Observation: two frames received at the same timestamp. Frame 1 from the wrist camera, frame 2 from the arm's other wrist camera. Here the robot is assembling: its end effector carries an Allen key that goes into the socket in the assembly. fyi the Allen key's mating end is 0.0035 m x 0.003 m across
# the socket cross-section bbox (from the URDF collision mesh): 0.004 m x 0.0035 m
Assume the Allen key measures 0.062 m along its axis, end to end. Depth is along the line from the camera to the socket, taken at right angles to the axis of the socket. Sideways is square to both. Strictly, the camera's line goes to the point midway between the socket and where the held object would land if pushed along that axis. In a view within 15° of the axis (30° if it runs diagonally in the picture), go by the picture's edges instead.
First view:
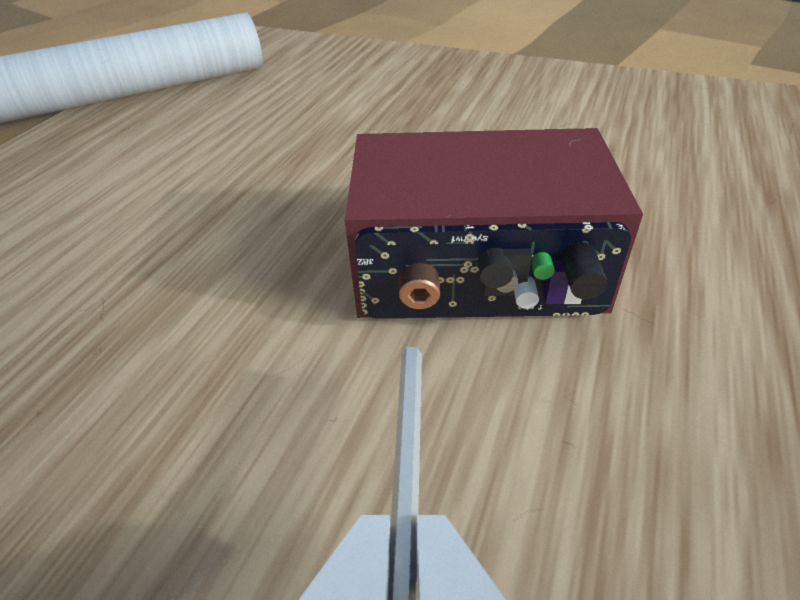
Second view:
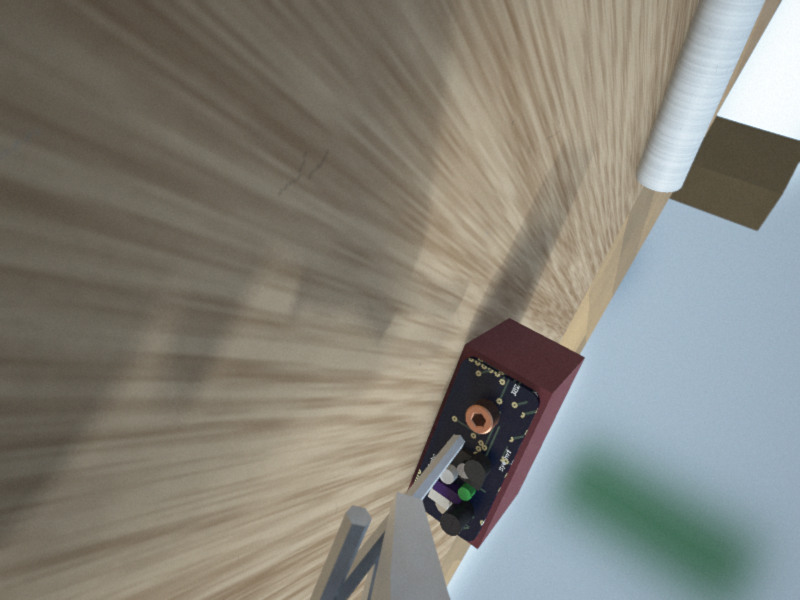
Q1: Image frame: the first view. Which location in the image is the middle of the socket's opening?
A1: [419, 296]
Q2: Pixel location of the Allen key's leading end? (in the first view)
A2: [411, 352]
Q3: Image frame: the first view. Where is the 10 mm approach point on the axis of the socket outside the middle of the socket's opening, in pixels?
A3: [420, 334]
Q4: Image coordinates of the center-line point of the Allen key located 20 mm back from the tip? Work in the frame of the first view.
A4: [407, 450]
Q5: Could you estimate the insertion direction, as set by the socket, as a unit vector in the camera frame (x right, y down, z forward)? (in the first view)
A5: [0.00, -0.68, 0.73]
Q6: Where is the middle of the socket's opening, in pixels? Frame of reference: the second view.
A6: [478, 420]
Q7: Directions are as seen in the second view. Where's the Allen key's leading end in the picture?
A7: [458, 440]
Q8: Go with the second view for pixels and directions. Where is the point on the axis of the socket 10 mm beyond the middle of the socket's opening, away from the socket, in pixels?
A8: [461, 435]
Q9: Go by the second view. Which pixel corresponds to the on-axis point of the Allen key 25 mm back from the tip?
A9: [415, 495]
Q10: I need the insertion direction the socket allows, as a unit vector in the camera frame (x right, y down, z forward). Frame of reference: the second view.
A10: [0.52, -0.17, 0.84]
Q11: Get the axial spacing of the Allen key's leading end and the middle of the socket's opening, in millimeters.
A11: 15 mm
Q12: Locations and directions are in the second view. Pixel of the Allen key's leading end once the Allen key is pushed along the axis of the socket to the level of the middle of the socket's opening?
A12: [483, 417]
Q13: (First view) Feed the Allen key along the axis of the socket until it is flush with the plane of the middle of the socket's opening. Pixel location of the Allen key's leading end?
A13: [411, 292]
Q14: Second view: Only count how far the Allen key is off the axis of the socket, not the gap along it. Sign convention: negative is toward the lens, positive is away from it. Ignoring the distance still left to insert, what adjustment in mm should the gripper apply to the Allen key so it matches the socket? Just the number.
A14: 2
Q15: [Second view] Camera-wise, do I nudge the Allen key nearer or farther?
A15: farther
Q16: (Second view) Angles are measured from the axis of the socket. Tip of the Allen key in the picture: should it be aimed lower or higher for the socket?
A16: lower
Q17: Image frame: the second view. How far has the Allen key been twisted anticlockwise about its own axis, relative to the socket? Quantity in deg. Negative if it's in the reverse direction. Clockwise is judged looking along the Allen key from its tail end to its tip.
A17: -2
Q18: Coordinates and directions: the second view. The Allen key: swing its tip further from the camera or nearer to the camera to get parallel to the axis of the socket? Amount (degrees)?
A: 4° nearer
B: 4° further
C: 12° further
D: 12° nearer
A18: A
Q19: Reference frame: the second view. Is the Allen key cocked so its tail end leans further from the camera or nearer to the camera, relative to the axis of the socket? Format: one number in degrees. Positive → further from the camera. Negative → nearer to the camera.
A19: -4
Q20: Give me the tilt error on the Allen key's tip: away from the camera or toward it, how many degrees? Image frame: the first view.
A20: Away from the camera, 6°
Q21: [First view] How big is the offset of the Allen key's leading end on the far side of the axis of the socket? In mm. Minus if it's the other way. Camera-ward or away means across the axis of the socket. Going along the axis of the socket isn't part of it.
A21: -1
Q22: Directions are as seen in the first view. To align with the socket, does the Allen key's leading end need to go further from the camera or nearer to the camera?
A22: Further
